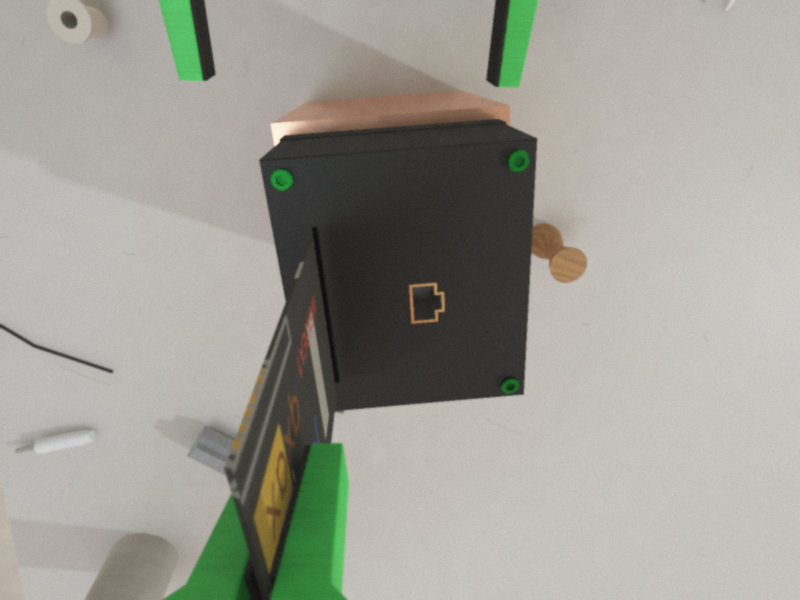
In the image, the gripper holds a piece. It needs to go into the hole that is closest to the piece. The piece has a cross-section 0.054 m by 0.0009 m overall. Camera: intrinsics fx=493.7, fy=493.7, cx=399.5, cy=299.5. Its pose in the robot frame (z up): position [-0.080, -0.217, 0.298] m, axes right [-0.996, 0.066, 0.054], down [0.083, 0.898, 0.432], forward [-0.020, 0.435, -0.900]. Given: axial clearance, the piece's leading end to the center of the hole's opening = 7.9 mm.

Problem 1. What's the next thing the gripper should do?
It's lined up and straight, so slide it straight in.

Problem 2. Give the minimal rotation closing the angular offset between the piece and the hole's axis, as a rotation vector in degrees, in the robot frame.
[0, 0, 0]

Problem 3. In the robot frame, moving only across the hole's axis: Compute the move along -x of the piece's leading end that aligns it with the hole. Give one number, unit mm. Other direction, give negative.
0.0

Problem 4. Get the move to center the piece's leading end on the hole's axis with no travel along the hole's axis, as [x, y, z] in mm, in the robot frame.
[0.0, 0.0, 0.0]

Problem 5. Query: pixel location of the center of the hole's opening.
(326,311)

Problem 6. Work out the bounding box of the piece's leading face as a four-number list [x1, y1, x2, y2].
[310, 242, 336, 393]

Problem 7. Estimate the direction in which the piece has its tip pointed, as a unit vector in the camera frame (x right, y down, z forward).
[-0.05, -0.43, 0.90]

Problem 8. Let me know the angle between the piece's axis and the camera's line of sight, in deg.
29°

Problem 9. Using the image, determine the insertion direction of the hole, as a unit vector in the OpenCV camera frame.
[-0.05, -0.43, 0.90]

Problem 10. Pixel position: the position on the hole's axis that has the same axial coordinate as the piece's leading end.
(324,323)

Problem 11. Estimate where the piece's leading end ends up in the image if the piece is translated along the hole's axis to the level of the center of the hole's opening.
(326,311)
